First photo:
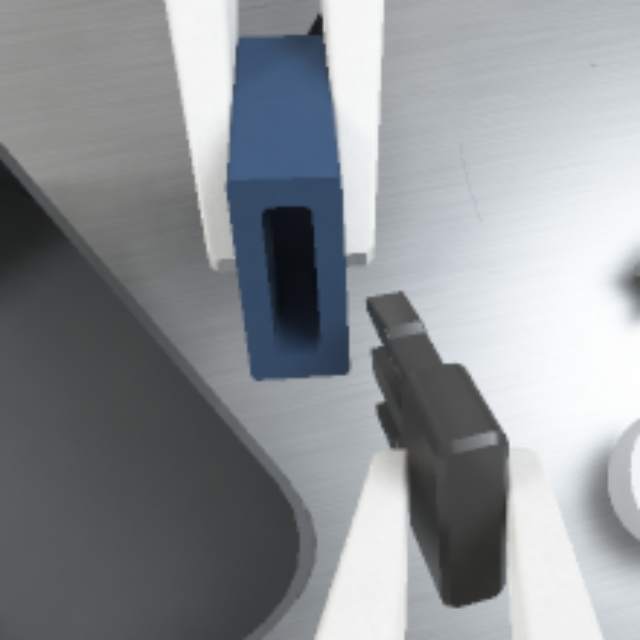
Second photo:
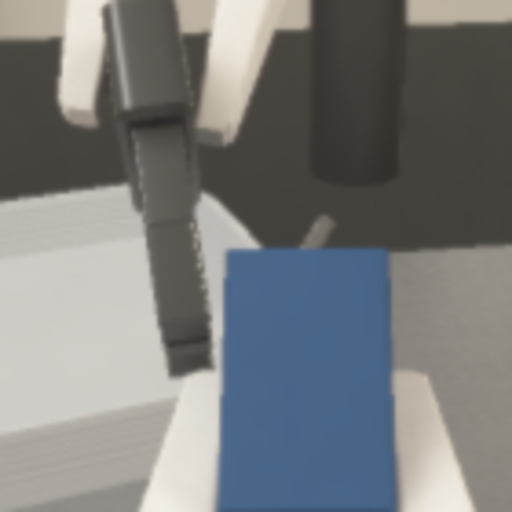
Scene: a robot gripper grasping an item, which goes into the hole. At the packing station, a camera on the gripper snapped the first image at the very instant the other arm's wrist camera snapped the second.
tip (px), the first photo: [389, 355]
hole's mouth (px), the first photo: [293, 286]
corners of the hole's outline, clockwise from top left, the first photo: [260, 207], [312, 205], [322, 355], [276, 358]
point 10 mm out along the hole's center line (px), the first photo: [294, 329]
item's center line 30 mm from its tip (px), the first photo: [454, 487]
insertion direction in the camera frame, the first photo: [-0.14, -0.66, 0.74]
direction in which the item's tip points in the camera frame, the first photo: [-0.31, -0.58, 0.75]
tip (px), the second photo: [188, 349]
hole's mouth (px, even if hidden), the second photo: [307, 318]
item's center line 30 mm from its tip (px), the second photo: [154, 112]
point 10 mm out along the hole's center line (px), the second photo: [307, 229]
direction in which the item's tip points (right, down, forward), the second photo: [0.17, 0.93, -0.33]
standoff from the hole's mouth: 1 mm
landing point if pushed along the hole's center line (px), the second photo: [188, 360]
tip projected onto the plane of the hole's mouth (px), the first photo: [388, 350]
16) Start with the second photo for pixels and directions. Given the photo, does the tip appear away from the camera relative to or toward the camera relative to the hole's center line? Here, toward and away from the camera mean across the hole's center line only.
away
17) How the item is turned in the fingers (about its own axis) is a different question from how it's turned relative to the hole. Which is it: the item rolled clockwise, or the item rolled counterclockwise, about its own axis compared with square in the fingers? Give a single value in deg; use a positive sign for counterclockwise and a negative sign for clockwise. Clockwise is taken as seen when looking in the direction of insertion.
0.7
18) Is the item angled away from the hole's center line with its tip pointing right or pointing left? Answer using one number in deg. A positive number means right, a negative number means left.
10.1
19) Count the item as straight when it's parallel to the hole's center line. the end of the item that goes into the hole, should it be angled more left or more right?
left
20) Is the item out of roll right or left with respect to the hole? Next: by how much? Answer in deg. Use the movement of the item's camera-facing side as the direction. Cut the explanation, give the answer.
right, 2.9°
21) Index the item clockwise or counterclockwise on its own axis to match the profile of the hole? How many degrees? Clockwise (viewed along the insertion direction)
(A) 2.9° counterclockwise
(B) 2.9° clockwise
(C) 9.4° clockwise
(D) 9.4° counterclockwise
B
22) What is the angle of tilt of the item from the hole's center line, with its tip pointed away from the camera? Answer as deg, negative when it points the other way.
3.3
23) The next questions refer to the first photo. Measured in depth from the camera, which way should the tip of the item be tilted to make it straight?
Toward the camera
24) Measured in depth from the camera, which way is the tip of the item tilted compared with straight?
Away from the camera
